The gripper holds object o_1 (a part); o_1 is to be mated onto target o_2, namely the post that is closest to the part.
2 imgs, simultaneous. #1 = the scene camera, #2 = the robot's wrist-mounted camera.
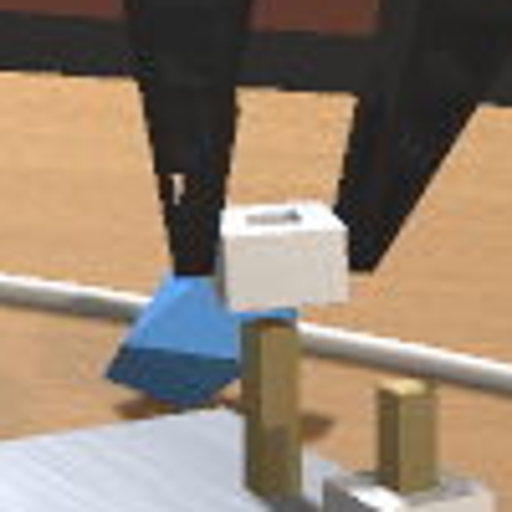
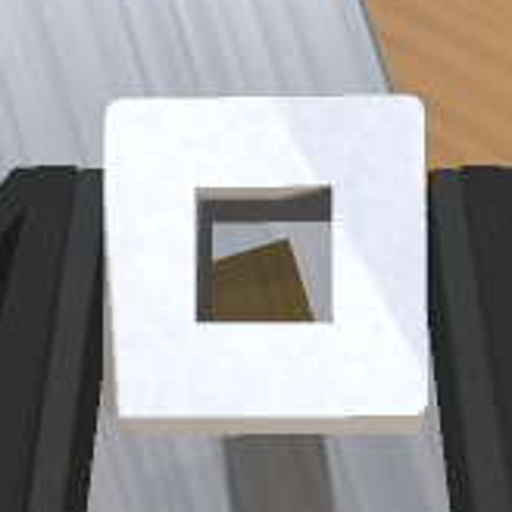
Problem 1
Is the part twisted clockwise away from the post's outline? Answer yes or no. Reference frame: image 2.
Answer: Yes
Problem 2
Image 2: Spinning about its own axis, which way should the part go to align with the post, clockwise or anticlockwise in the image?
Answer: It should go anticlockwise.
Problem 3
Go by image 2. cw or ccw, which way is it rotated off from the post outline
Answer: cw
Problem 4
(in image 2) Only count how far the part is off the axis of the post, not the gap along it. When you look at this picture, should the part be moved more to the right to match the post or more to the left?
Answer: left
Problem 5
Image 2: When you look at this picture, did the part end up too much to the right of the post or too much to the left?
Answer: right
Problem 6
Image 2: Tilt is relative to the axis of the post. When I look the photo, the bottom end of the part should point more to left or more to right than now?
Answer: left
